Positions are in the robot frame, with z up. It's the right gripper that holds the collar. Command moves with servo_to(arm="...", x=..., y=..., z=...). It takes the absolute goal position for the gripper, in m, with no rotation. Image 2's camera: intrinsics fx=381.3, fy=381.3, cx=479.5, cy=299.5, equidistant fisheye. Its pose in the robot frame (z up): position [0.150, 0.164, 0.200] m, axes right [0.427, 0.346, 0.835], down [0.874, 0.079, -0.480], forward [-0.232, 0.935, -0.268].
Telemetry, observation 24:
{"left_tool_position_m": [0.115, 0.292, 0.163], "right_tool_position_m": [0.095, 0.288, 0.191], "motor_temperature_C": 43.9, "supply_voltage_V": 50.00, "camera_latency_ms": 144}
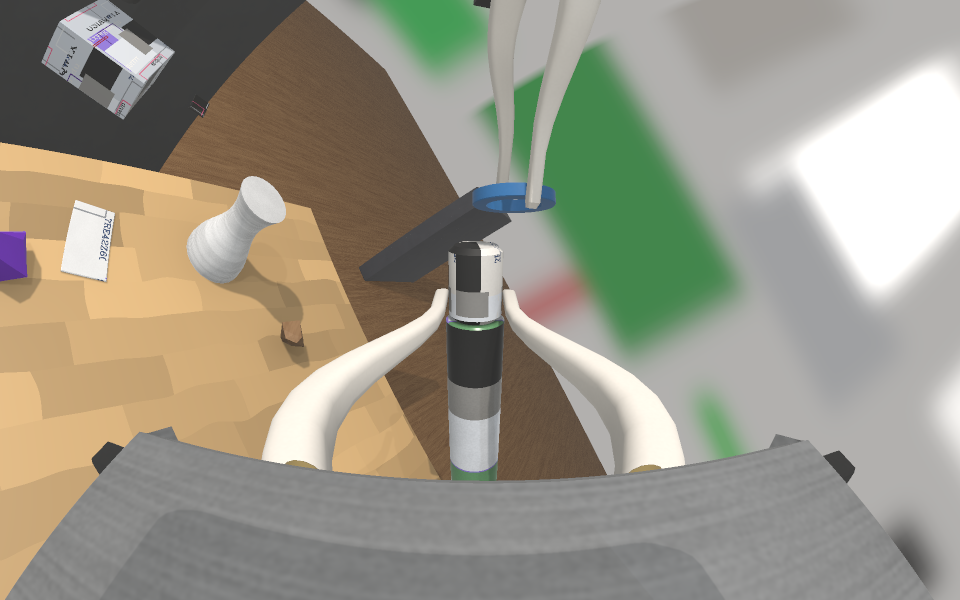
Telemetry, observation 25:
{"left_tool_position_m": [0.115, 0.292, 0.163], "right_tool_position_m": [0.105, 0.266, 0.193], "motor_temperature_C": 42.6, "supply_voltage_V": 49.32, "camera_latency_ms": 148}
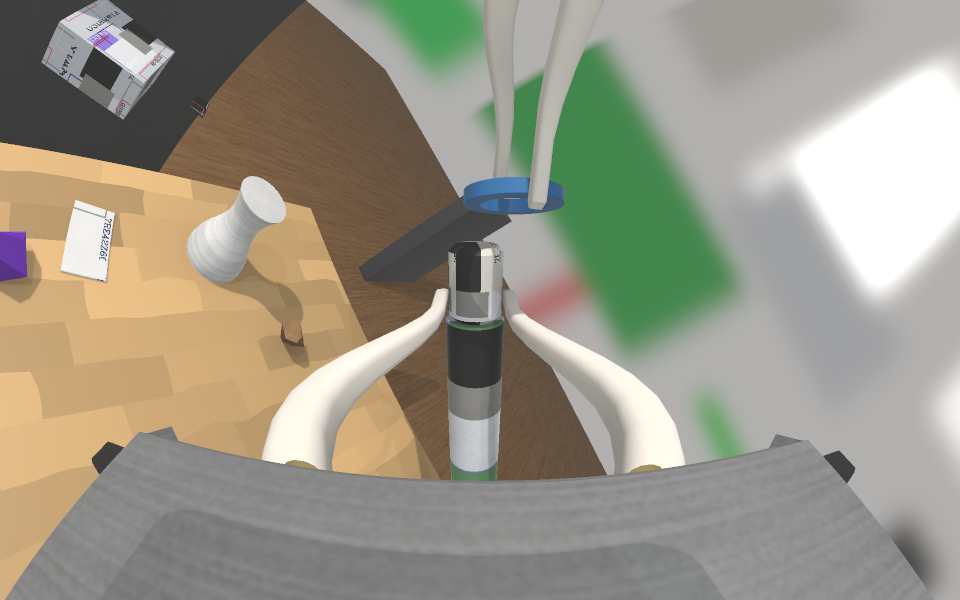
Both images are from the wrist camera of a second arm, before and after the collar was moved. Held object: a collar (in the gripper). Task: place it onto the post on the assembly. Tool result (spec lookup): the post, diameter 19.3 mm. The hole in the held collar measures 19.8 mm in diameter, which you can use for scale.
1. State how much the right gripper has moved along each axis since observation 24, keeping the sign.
[0.010, -0.022, 0.002]

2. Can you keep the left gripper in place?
servo_to(arm="left", x=0.115, y=0.292, z=0.163)
